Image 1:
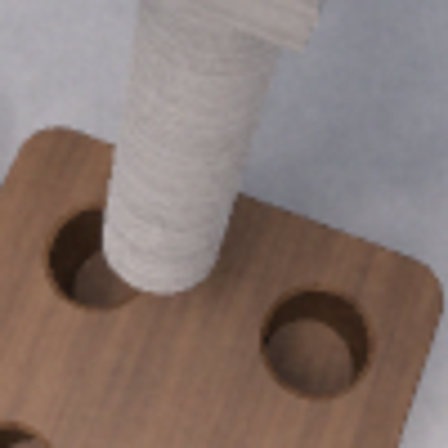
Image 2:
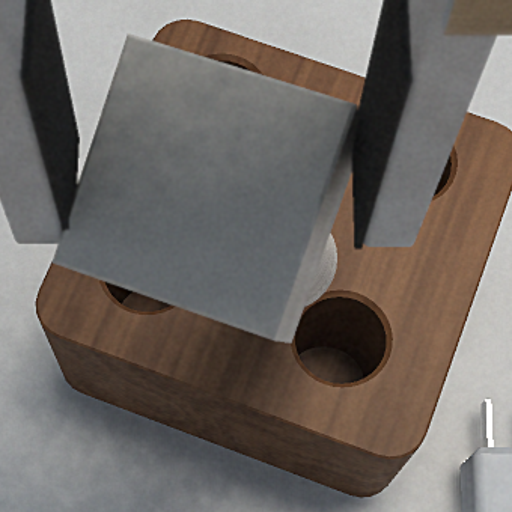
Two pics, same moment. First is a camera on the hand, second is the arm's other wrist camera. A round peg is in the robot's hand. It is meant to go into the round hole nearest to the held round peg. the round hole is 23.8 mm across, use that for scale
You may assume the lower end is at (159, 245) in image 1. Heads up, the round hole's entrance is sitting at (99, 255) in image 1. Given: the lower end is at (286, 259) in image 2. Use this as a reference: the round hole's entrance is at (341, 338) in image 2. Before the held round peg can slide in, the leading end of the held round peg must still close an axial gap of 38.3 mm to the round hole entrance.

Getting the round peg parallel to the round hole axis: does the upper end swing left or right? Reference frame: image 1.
Left
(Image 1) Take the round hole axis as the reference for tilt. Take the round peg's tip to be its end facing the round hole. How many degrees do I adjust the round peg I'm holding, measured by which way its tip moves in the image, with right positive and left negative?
10°
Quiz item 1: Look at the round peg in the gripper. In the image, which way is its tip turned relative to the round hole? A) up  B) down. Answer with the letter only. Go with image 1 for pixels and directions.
B
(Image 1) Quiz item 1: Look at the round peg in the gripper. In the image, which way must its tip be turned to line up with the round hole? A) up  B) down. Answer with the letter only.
A
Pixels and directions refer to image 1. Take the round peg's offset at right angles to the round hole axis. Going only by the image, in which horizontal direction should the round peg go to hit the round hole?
Leftward
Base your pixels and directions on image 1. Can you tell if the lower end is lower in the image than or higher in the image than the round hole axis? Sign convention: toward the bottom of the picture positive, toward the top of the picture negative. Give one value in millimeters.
+6.3
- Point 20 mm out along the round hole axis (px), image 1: (89, 235)
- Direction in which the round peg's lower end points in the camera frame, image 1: [-0.16, 0.60, 0.79]
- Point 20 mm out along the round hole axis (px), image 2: (350, 312)
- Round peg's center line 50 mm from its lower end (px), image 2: (259, 236)
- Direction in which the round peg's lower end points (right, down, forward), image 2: [0.18, -0.03, 0.98]
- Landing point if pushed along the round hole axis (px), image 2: (276, 315)
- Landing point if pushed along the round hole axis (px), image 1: (169, 282)
